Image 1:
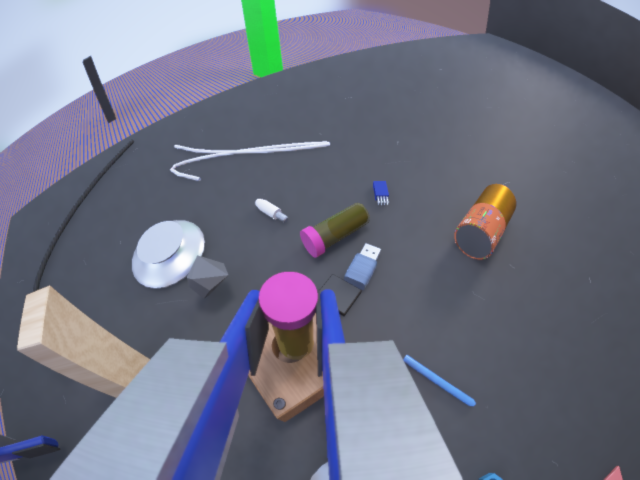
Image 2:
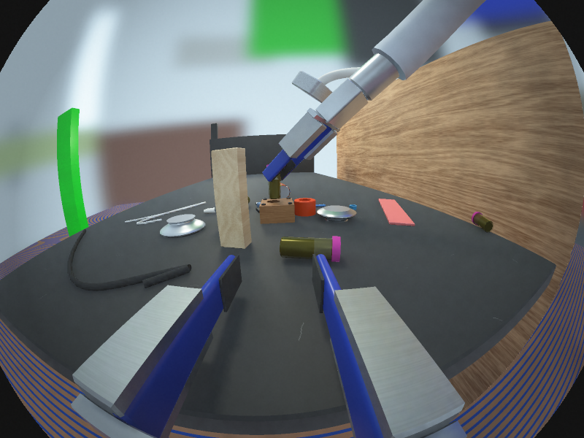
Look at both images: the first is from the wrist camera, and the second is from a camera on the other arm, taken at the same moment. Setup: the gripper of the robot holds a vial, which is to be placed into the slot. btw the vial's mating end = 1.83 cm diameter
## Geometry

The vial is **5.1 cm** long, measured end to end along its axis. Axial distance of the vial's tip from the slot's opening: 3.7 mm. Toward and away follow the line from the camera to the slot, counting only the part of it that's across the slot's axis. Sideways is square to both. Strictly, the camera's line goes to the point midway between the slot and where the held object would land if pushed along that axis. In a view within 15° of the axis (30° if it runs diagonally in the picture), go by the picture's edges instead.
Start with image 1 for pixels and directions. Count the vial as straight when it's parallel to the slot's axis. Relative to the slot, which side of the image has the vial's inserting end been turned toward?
Left
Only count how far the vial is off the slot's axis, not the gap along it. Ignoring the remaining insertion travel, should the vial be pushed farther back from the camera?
Yes.
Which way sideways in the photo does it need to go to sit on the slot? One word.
left
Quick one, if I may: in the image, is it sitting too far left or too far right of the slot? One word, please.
right
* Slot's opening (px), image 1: [290, 345]
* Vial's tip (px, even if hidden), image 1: [296, 343]
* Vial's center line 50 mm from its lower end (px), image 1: [288, 296]
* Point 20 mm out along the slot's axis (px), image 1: [284, 331]
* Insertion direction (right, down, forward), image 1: [0.06, 0.63, 0.77]
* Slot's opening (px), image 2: [273, 201]
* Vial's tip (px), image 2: [275, 198]
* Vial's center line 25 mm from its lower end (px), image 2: [274, 181]
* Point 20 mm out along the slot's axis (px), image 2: [272, 188]
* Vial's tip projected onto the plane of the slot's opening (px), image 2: [275, 200]
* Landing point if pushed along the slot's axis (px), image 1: [297, 345]
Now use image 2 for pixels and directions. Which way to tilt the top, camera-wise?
Toward the camera.
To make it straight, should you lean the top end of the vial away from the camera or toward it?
toward
